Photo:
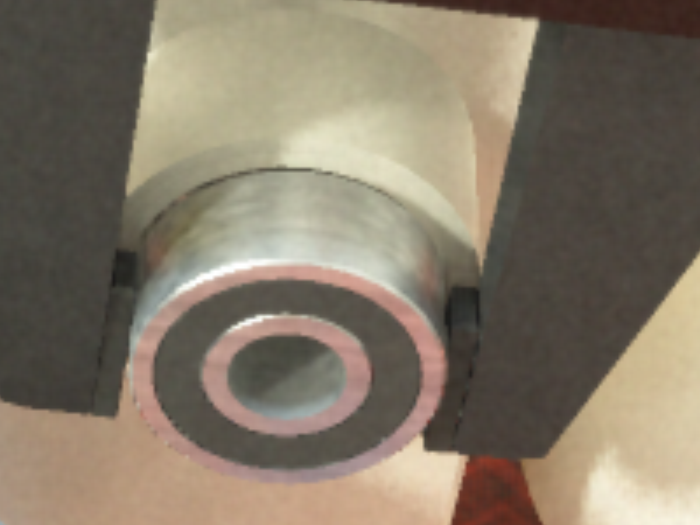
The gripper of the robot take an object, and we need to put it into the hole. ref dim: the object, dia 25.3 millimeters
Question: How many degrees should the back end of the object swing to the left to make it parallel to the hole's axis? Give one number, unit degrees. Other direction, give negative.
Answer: 0
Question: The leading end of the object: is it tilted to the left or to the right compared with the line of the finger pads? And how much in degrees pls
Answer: 0 degrees
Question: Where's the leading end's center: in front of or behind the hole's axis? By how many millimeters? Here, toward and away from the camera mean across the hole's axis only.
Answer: 1.3 mm in front
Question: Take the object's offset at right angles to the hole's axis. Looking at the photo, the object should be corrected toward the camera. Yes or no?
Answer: No
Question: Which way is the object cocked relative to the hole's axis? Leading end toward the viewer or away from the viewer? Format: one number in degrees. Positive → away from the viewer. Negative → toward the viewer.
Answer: 0
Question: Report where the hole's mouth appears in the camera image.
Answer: [284, 284]
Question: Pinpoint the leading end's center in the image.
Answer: [287, 286]
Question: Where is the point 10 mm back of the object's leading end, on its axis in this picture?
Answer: [286, 372]
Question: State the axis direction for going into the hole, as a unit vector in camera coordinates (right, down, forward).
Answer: [0.08, -0.71, 0.70]
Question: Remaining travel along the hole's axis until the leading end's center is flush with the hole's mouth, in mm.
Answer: 1.7 mm
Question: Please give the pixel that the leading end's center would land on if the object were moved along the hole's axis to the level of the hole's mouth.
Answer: [287, 272]
